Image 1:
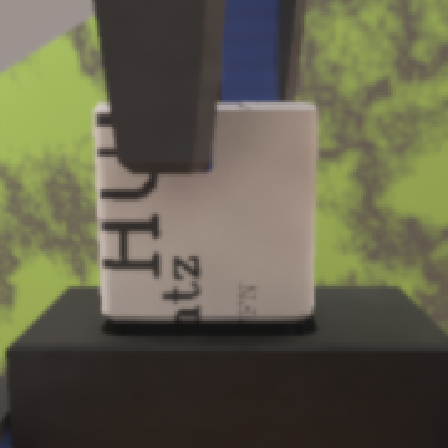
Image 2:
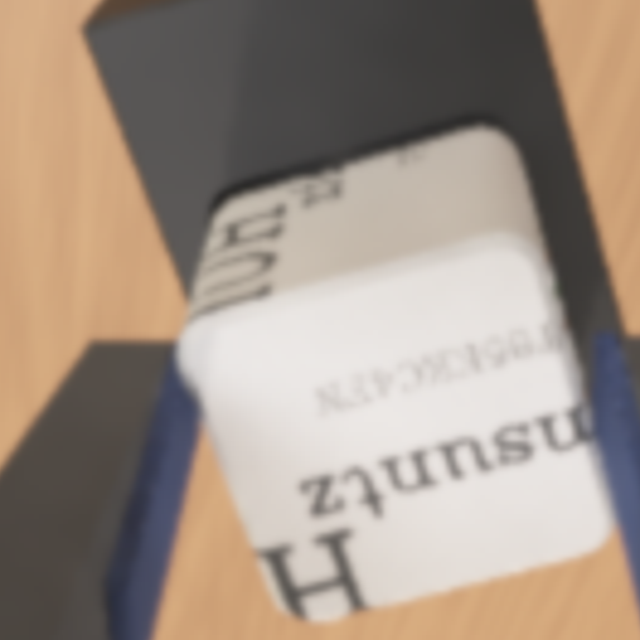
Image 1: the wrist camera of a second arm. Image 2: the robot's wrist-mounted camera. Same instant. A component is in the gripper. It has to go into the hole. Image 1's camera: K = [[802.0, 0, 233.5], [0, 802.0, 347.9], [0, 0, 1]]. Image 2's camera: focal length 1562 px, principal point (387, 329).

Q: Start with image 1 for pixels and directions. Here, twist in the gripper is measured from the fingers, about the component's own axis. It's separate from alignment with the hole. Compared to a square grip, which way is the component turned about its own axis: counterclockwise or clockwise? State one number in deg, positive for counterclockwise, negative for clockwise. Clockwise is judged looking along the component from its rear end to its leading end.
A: 16
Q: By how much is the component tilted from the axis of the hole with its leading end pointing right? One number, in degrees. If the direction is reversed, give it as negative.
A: 0
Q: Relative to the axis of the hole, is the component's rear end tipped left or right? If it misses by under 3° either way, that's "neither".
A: neither
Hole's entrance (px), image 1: (211, 310)
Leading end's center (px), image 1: (209, 299)
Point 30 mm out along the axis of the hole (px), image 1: (209, 45)
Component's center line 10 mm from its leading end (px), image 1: (209, 215)
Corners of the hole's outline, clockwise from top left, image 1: (125, 290), (302, 290), (321, 336), (95, 336)
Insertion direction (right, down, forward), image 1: [0.00, 0.96, 0.27]
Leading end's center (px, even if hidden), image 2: (399, 302)
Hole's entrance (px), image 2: (397, 293)
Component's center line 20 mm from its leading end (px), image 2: (401, 426)
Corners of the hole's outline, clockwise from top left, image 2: (194, 194), (507, 101), (588, 387), (297, 466)
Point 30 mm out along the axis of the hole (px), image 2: (400, 492)
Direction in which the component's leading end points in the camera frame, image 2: [0.00, -0.41, 0.91]
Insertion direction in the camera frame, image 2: [0.00, -0.41, 0.91]
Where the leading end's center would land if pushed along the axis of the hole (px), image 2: (399, 295)
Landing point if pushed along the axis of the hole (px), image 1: (210, 311)
